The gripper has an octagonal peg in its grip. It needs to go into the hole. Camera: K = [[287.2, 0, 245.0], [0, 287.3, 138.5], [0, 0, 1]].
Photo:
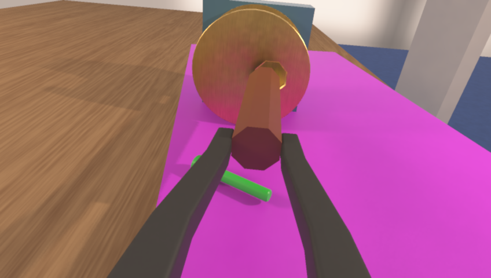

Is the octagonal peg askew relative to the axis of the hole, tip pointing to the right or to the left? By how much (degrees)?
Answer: 1 deg right

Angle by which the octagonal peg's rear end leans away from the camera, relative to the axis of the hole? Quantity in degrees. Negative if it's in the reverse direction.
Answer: 0

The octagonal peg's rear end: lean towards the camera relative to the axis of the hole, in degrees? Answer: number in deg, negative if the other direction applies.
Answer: 0

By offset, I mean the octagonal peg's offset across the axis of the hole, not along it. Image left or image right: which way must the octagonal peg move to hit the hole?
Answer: Image right
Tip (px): [263, 82]
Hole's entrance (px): [270, 77]
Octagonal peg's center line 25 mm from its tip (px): [262, 91]
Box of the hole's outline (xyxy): [255, 61, 286, 91]
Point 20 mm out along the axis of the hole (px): [270, 84]
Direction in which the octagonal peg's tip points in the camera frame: [0.09, -0.48, 0.87]
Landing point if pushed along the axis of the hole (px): [264, 78]
